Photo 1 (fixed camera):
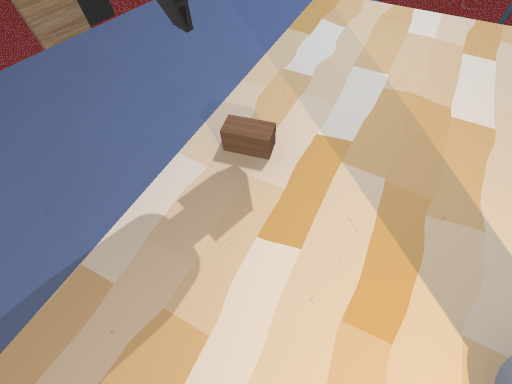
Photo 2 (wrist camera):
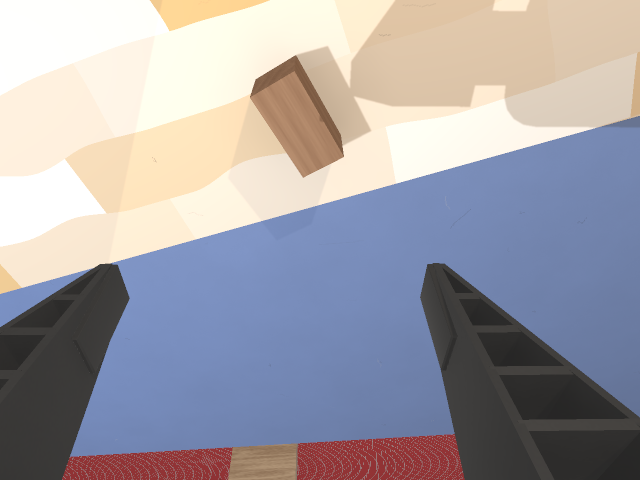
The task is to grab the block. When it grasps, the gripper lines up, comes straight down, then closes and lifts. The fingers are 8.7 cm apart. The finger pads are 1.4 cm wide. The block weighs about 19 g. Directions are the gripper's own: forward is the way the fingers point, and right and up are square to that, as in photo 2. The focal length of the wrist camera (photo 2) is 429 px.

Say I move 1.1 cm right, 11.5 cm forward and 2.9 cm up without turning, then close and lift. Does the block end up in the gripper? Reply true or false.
false
